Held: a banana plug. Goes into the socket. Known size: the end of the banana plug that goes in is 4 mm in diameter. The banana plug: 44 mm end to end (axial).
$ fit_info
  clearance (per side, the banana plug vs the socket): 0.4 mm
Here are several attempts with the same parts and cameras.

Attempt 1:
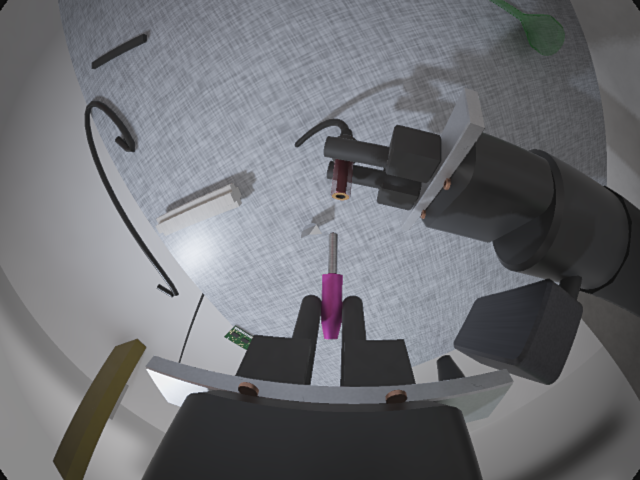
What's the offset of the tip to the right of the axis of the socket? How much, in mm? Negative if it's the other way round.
-1

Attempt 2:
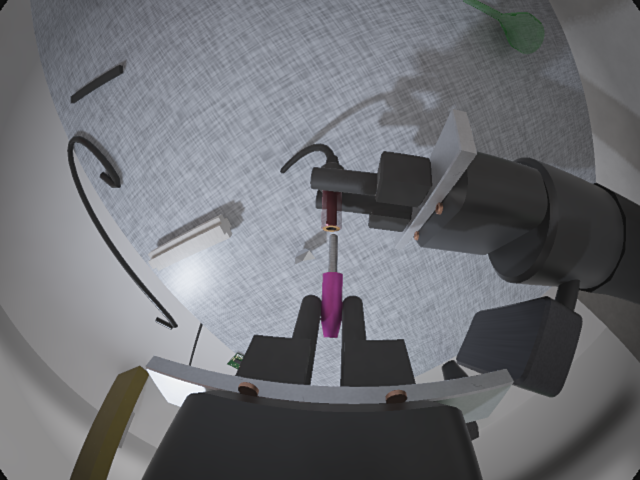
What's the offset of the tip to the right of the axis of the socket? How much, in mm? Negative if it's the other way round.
1

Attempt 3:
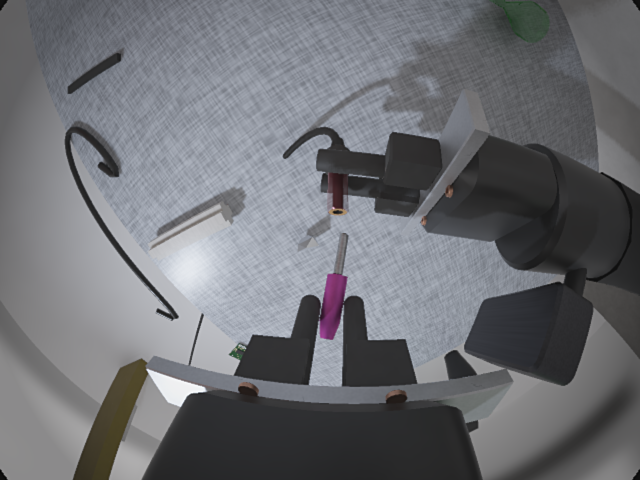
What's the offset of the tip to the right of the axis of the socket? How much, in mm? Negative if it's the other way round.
3

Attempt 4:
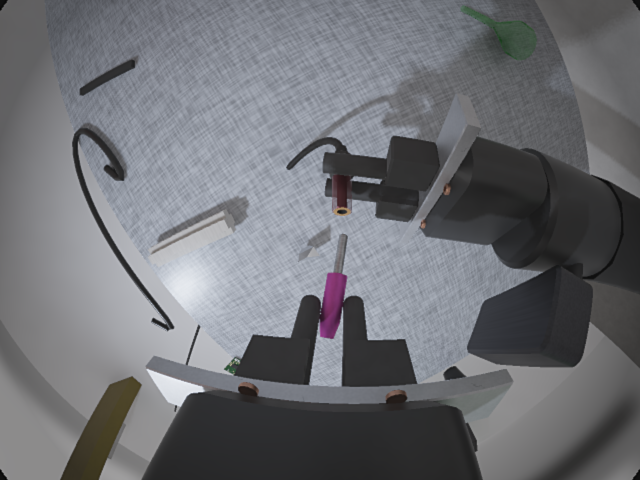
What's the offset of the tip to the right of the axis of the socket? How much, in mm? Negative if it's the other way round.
1
